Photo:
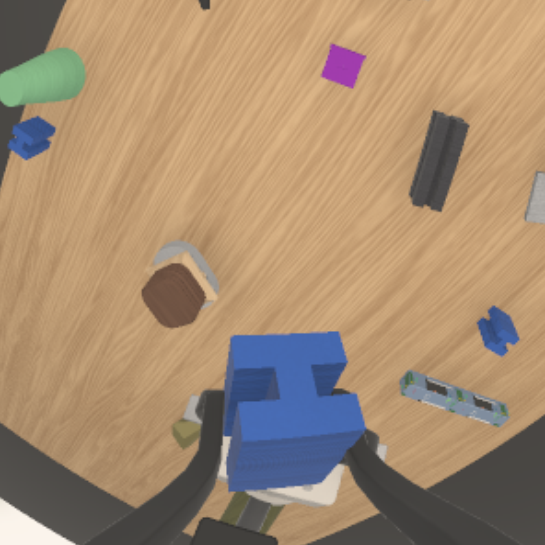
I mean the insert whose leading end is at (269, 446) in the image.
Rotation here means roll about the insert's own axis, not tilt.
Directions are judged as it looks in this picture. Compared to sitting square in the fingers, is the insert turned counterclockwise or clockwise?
Counterclockwise
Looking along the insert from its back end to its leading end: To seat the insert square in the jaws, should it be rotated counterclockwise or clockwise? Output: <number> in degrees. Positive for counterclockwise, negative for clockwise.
-6
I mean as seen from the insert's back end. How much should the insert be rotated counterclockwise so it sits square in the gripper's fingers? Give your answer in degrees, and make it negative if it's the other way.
-6
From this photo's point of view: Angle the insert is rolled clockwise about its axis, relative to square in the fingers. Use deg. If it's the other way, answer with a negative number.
-6
